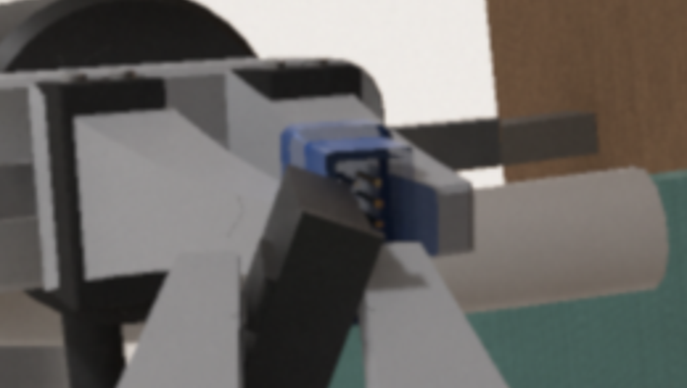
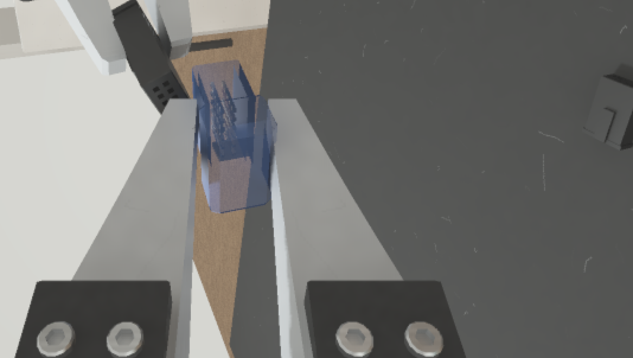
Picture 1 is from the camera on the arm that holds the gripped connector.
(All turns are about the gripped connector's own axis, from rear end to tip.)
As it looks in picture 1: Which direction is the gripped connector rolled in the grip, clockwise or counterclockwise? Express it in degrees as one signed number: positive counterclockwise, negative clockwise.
-21.6
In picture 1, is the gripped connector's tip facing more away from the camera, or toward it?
Away
